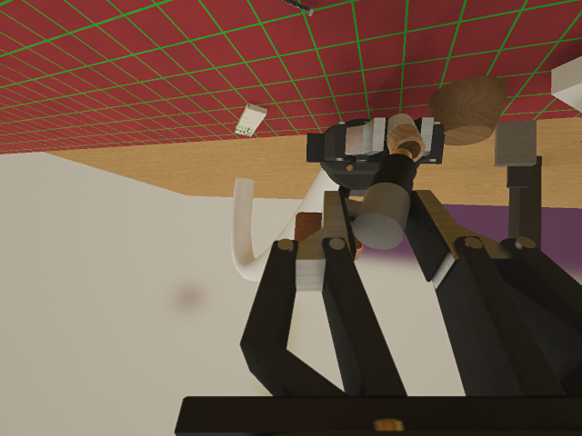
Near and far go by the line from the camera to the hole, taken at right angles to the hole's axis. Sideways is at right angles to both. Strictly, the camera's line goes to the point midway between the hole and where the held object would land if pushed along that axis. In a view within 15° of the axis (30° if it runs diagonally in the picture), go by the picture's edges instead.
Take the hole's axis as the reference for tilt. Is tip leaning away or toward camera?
away
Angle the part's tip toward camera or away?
toward
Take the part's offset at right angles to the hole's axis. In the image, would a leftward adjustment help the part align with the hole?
No
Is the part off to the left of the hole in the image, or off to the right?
It's off to the left.
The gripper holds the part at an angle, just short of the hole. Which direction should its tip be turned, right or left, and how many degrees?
Left, 16 degrees
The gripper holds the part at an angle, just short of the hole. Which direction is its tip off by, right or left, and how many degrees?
Right, 16 degrees
